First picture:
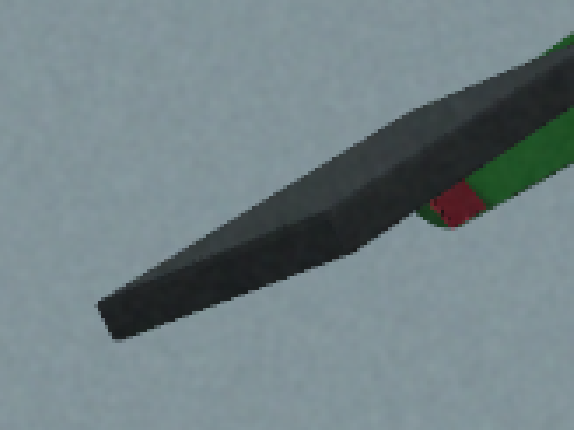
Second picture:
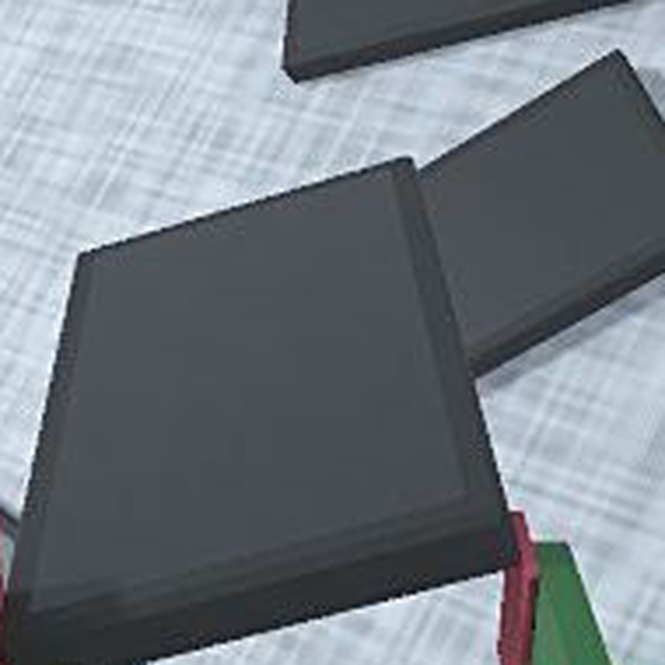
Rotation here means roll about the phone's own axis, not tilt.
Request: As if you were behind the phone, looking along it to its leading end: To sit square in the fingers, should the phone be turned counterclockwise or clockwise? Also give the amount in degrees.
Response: Clockwise, 17°
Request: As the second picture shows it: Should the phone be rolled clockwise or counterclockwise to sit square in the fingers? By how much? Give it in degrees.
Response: Clockwise, 17°
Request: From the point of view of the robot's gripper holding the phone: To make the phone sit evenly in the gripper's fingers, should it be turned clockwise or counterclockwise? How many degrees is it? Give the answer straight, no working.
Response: Clockwise, 17°
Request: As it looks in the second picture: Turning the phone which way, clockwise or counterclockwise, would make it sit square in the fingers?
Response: Clockwise
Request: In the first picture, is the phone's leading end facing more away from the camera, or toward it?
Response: Toward
